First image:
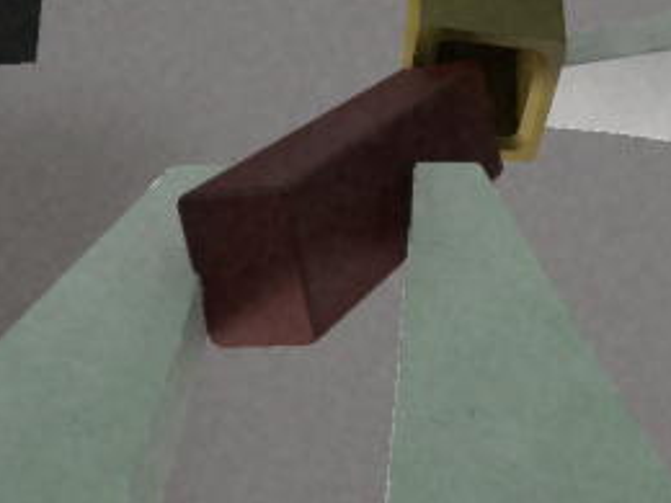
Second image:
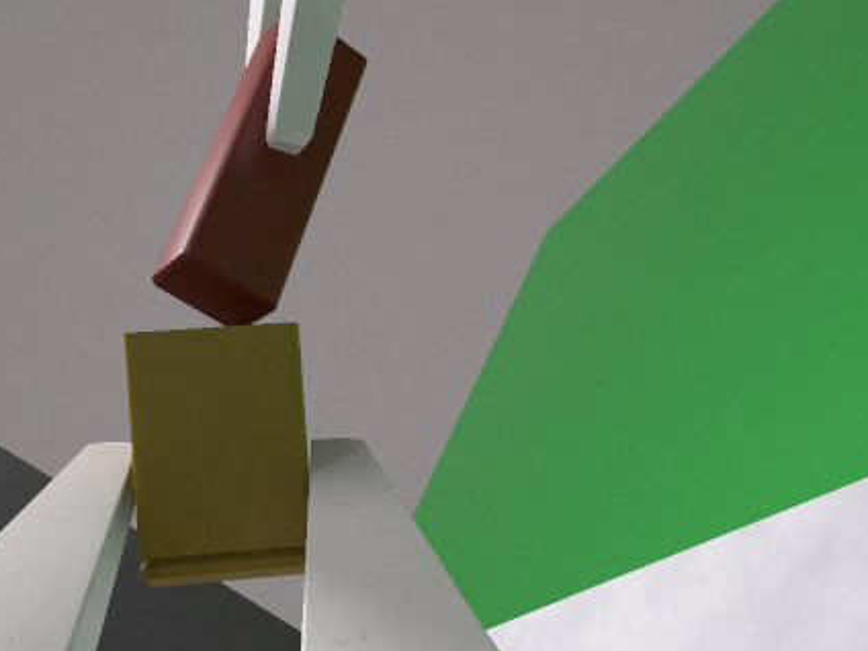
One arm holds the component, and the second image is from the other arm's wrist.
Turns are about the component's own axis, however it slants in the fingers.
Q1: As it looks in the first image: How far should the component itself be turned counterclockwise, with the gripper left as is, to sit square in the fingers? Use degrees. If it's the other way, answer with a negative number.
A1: -11
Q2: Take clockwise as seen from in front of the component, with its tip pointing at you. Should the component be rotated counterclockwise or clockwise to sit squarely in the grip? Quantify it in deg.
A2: counterclockwise, 11°
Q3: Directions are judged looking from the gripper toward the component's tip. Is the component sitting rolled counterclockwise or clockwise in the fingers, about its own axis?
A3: counterclockwise
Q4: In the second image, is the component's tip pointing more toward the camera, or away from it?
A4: toward
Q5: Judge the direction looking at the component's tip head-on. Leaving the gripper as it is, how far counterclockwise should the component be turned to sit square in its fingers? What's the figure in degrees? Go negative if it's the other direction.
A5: 11
